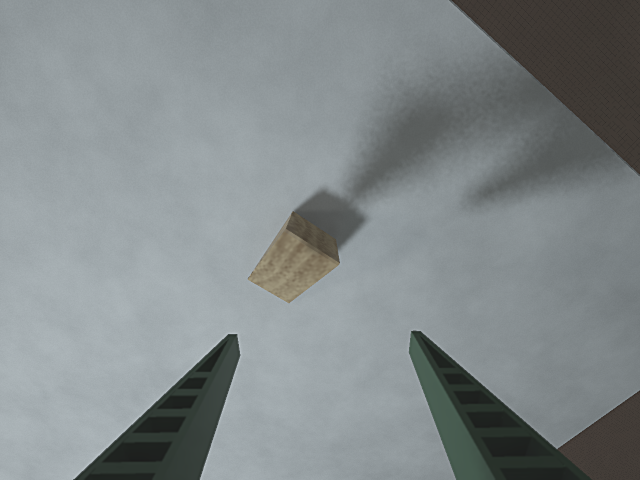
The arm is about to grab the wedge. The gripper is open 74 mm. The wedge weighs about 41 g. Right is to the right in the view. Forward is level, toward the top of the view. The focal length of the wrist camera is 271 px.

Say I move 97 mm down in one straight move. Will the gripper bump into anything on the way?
Yes.

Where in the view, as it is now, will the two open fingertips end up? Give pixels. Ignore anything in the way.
(274, 256) and (370, 254)

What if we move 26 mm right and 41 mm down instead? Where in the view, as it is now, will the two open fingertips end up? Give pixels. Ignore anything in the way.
(304, 295) and (433, 292)

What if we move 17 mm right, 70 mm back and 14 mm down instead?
(287, 427) and (417, 425)
